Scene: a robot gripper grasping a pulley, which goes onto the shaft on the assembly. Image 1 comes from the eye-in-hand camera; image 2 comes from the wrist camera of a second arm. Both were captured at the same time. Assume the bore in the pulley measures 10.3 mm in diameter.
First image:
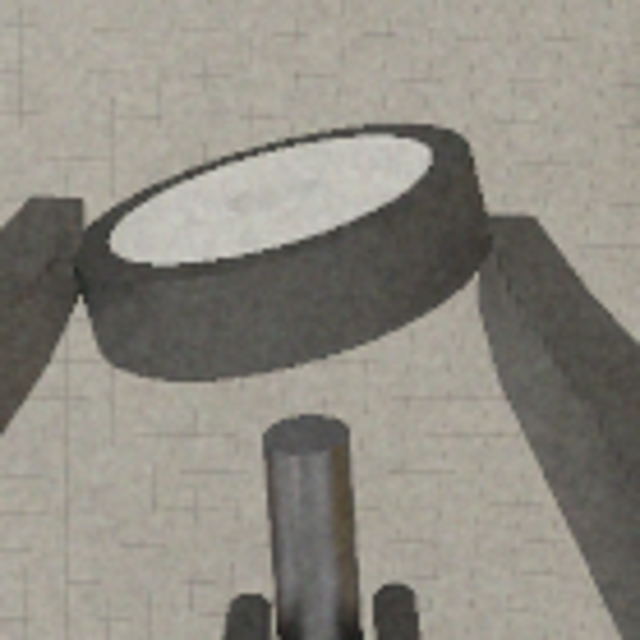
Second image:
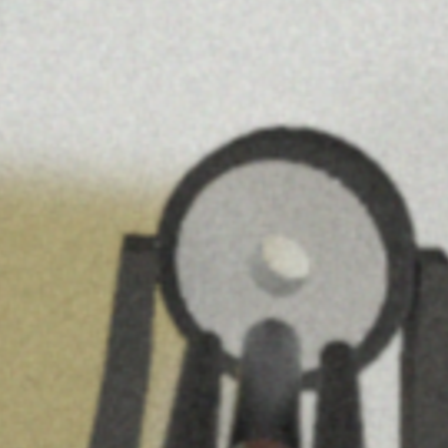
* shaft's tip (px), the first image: (305, 434)
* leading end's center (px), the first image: (296, 287)
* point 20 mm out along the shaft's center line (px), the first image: (292, 255)
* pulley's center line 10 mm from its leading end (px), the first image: (273, 203)
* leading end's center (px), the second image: (278, 267)
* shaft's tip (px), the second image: (271, 347)
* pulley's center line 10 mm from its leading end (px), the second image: (290, 250)
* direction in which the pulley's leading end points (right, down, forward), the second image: [-0.23, 0.13, -0.96]
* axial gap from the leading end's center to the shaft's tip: 13.3 mm
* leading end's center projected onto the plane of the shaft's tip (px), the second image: (276, 294)
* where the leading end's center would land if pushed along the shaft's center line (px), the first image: (304, 400)
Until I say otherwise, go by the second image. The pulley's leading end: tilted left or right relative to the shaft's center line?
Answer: left
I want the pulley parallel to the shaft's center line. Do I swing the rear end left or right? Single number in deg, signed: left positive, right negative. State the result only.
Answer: +11
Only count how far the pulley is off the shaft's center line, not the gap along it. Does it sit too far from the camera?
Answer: No.
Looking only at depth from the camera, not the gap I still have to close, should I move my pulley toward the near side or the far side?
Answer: Toward the far side.
